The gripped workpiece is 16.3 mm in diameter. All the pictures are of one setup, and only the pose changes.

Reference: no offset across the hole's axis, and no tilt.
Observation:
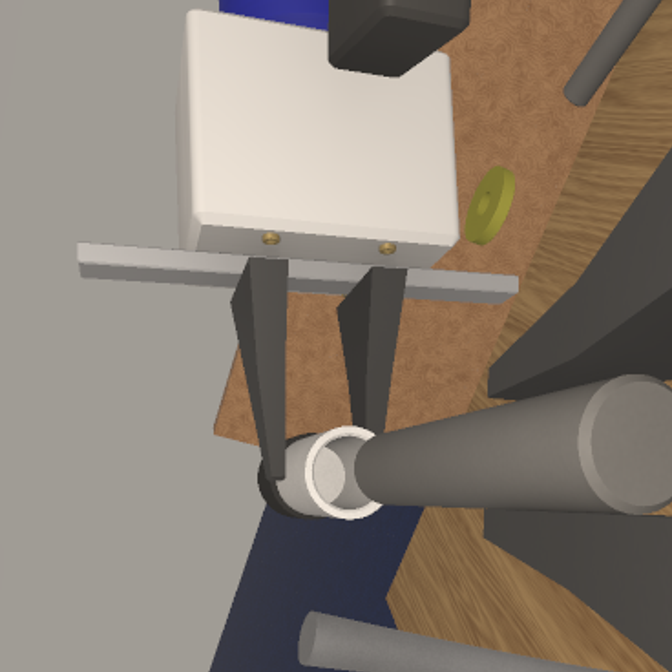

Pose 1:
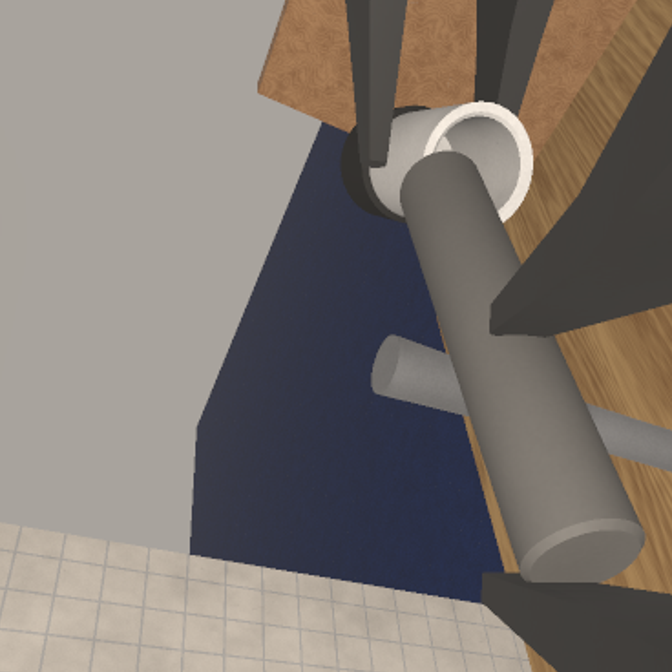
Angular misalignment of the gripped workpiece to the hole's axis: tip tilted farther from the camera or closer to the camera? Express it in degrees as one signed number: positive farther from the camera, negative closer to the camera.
+3
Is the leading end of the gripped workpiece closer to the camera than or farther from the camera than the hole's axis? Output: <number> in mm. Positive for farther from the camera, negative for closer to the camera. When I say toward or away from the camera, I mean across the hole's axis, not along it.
-10.2
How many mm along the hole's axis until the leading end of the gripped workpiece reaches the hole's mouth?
5.4 mm

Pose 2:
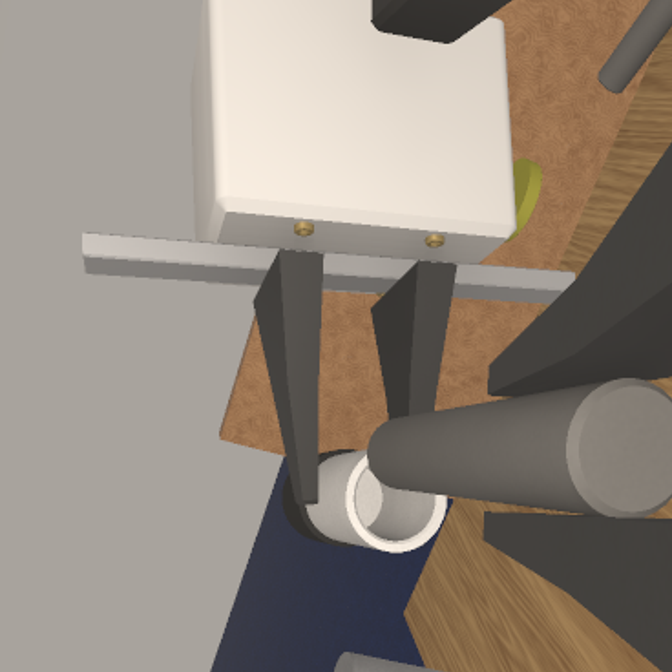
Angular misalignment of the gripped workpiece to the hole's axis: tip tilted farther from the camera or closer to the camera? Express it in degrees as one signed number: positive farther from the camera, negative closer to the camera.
+3
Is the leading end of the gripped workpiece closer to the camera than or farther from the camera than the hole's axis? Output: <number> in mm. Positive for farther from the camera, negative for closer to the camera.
+1.2
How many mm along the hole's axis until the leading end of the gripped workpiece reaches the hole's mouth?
0.6 mm

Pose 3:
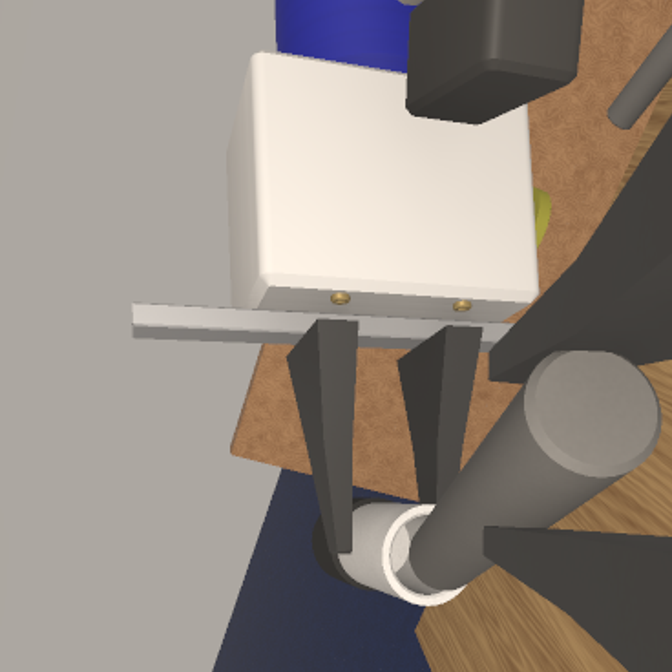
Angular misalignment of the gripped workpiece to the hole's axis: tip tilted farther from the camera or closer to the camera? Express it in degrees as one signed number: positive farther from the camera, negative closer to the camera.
+15
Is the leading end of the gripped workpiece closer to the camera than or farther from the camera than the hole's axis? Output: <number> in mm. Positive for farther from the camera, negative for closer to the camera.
-1.9
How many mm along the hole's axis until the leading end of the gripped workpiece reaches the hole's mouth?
12.2 mm

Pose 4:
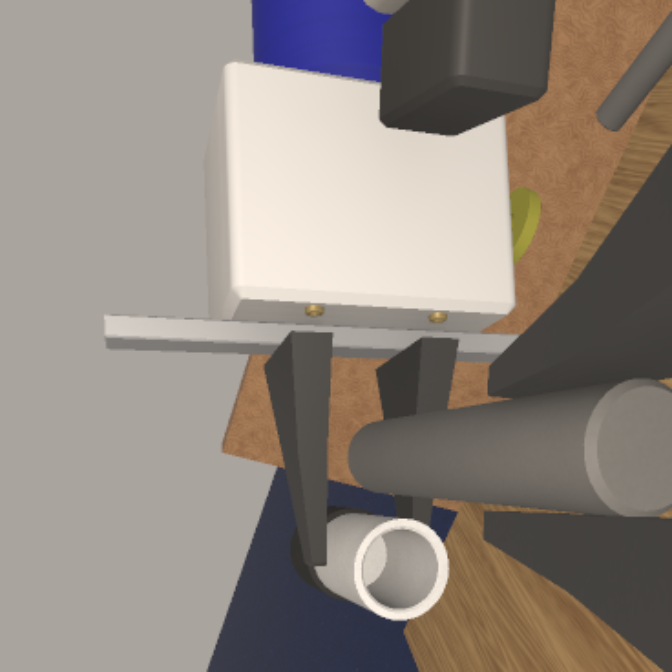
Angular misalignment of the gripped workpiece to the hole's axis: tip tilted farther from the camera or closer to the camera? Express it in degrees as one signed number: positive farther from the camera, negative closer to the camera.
-1
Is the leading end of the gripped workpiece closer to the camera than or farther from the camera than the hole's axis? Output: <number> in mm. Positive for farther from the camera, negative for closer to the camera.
-11.8
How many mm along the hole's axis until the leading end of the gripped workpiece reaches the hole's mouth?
9.6 mm

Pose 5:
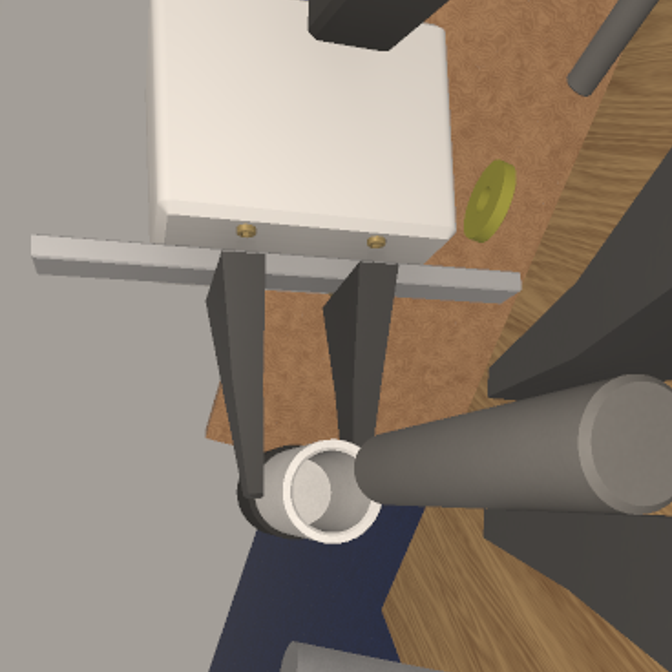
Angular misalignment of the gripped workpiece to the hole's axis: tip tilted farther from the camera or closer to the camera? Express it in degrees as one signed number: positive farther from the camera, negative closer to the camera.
0
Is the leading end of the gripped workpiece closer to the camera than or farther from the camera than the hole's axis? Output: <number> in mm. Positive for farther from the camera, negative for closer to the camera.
+9.9
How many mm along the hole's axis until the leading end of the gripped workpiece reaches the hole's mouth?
10.5 mm

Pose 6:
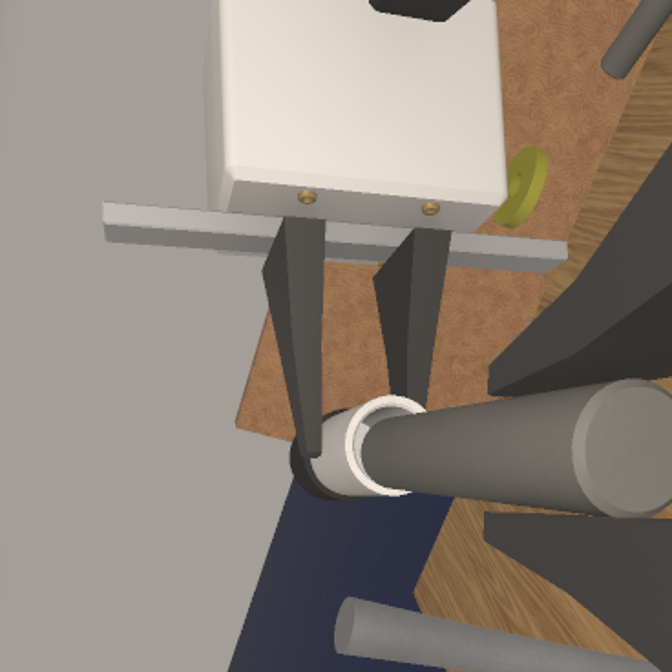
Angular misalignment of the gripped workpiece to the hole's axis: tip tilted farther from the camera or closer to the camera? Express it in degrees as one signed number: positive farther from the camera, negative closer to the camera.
+1
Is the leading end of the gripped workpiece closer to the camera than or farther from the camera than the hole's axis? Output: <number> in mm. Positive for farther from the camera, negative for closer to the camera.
-4.6
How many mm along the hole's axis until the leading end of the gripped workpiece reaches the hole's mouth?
12.6 mm

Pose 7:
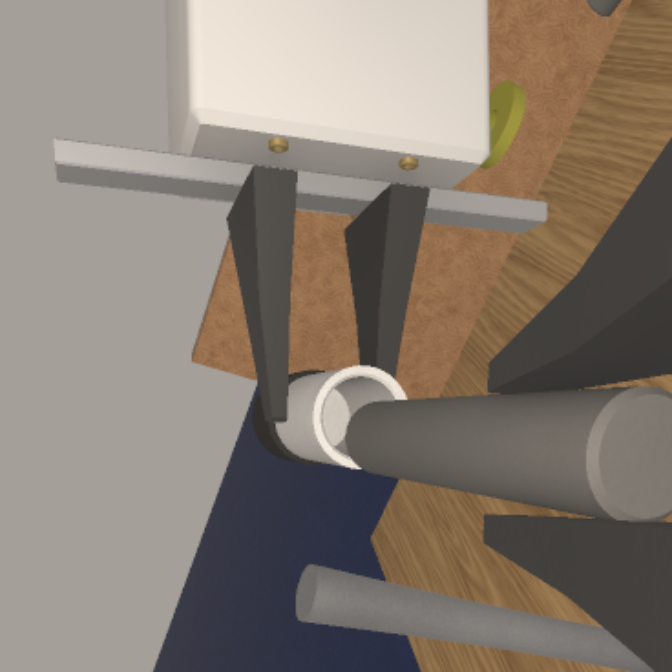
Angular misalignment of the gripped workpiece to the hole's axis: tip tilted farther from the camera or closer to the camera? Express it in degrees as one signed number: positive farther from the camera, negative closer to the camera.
0
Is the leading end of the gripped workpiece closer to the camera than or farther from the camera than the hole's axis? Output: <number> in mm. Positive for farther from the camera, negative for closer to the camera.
+0.1
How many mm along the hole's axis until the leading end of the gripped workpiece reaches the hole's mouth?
10.3 mm
